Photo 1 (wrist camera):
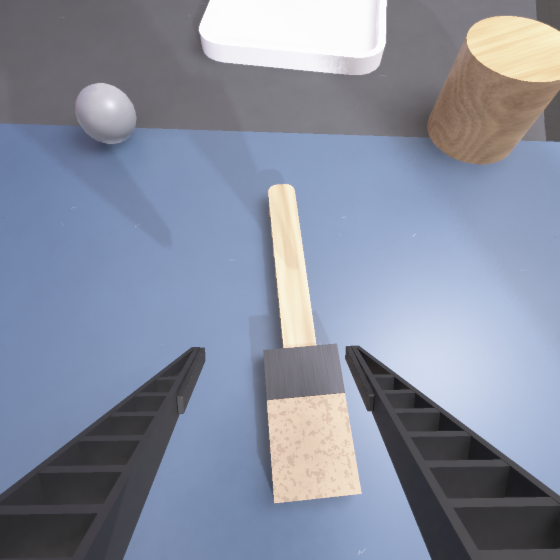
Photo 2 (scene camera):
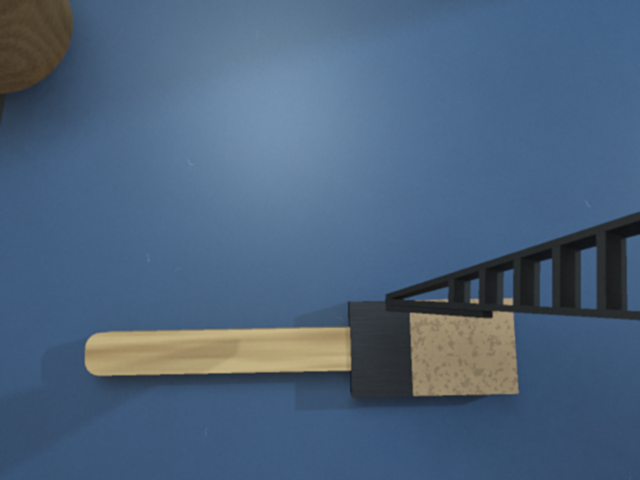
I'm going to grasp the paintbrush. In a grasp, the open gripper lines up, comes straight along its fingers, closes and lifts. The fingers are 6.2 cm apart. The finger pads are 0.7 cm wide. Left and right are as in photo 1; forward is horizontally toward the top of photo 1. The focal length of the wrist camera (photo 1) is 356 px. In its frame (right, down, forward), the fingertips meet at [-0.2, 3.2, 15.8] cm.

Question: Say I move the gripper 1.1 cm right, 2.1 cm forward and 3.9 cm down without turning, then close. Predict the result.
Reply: It's held firmly, and lifts cleanly.

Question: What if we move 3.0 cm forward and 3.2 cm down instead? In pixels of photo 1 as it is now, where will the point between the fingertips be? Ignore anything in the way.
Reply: [275, 314]
